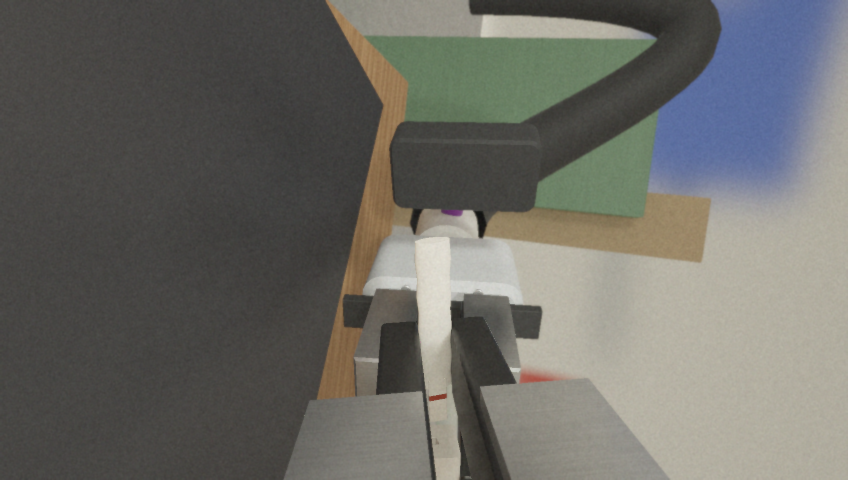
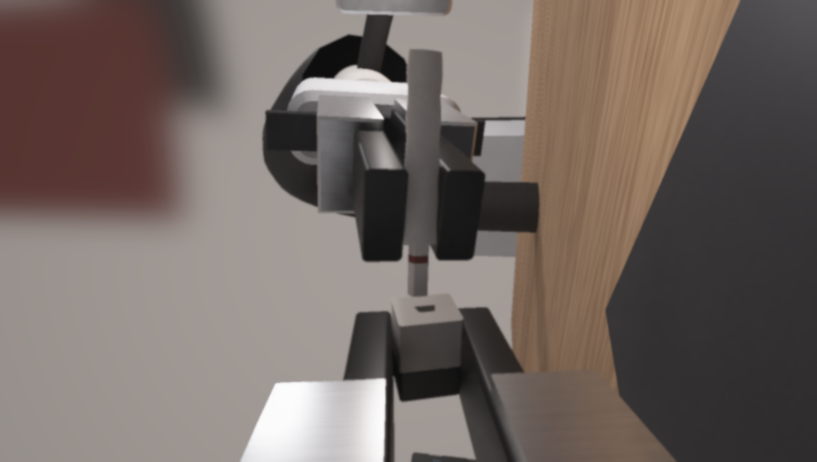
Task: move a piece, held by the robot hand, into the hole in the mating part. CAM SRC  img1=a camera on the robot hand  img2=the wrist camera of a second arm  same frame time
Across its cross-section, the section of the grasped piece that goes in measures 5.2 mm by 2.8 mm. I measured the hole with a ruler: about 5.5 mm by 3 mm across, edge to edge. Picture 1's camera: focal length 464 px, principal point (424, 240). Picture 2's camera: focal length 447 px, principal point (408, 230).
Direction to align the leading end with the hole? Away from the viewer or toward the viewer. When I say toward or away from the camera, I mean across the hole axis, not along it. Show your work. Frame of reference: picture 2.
Picture 2: leading end at (418, 295), hole at (425, 308)
Picture 1: leading end at (437, 417), hole at (429, 441)
Let g be the gap along the axis, d the offset away from picture 2's camera, and s the offset to the right in picture 2
s ≈ -1.9 mm
In picture 2 it looks 3.3 mm out along the axis: 0.86 g + 0.51 d = 3.3
In picture 1 it looks 6.4 mm out along the axis: 0.78 g - 0.63 d + 0.08 s = 6.4
Solving: g = 5.8 mm, d = -3.3 mm
=> away

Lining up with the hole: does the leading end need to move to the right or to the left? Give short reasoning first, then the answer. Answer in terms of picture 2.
Leading end at (418, 295), hole at (425, 308)
Gap along the axis ≈ 5.8 mm
Pushed straight in, it lands at (418, 315)
Its miss has a component of 7.5 px to the left
Scale that way ≈ 3.85 px/mm
Offset = 7.5 / 3.85 = 1.9 mm
=> right

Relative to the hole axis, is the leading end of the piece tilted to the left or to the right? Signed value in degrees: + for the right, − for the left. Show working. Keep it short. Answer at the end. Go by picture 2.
Leading end at (418, 295)
50 mm back along its center line: (424, 90)
If it were straight, that would be at (420, 87)
The difference has a component of 4.1 px to the right
At about 4.47 px/mm, that's 4.1 / 4.47 = 0.9 mm
Its tail end leans asin(0.9 / 50) = 1° that way, so its leading end points to the left
=> -1

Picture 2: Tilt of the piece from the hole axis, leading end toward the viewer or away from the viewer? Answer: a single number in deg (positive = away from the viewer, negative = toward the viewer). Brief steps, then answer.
If it were straight, the piece would be seen about 61° from end-on
It's seen about 73° from end-on
Its tail end leans 73 - 61 = 12° away from the viewer, so its leading end points toward the viewer
=> -12

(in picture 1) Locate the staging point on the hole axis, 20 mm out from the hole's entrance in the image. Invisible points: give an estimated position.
(430, 380)

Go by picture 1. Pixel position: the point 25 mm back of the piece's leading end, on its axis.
(435, 351)

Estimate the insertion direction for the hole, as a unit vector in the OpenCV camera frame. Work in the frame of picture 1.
[-0.01, 0.96, 0.27]

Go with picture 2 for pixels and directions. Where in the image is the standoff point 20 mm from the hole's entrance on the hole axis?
(427, 238)

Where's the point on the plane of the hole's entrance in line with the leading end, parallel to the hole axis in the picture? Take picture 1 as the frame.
(437, 434)

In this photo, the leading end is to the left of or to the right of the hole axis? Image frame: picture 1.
right

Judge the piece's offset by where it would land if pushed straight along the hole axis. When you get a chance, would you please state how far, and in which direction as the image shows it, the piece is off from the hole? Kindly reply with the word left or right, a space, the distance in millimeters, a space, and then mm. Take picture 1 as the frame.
right 2.3 mm

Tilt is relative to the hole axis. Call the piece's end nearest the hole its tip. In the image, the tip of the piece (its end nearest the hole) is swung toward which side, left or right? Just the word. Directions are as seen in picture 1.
right

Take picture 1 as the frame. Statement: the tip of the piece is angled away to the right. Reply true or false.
true
